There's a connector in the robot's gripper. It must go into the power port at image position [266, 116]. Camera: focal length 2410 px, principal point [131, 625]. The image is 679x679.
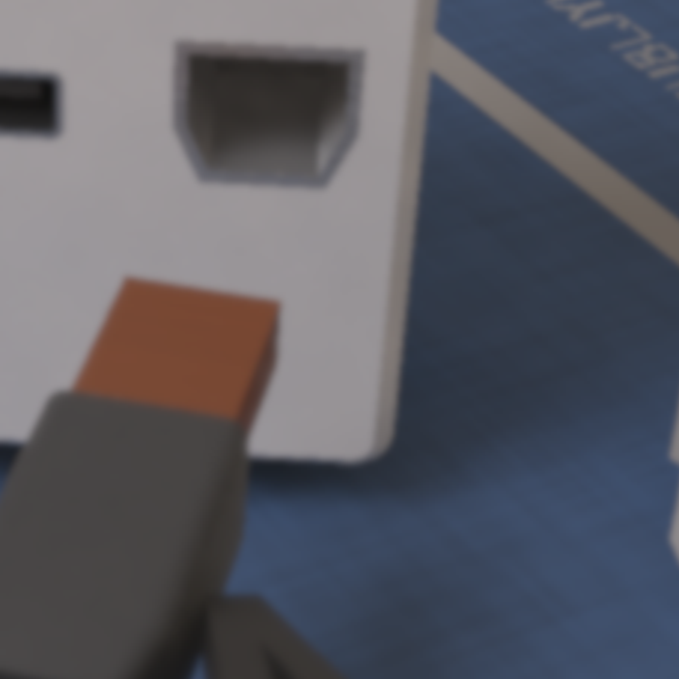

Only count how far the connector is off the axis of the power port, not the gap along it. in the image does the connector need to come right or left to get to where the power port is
right
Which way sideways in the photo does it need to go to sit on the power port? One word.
right
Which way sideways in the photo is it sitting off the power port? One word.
left
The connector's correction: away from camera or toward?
Toward the camera.
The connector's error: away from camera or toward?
Away from the camera.
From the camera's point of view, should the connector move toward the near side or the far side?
Toward the near side.
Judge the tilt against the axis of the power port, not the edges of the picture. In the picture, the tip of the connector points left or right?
right
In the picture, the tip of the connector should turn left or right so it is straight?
left
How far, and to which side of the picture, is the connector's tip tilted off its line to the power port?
10° to the right
